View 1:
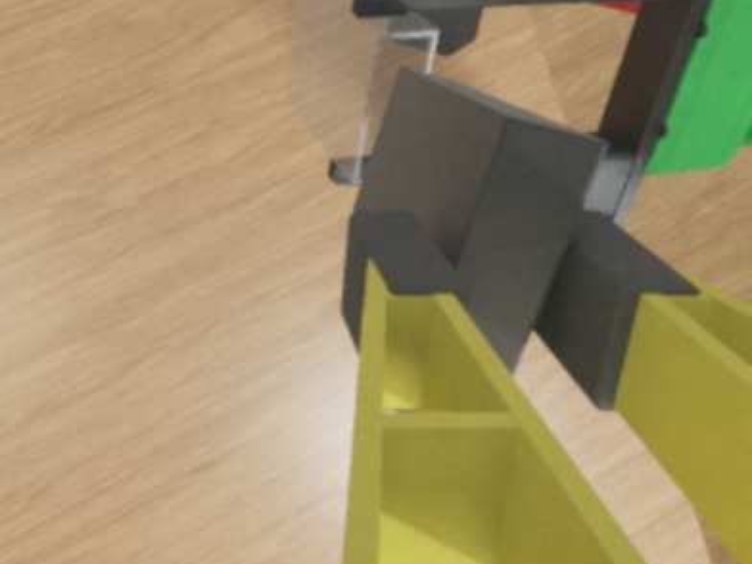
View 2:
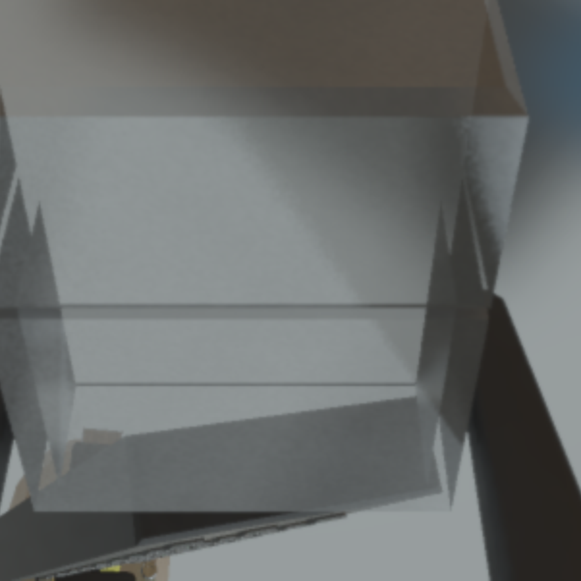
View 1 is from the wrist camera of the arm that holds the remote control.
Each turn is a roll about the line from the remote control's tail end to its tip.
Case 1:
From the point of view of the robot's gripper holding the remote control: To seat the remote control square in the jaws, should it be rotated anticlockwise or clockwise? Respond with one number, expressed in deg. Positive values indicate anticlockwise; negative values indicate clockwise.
15

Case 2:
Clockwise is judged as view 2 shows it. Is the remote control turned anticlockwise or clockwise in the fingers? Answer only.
anticlockwise

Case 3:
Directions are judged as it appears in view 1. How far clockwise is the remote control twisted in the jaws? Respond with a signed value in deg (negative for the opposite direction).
15

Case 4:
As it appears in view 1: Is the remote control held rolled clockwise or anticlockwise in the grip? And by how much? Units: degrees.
clockwise, 15°
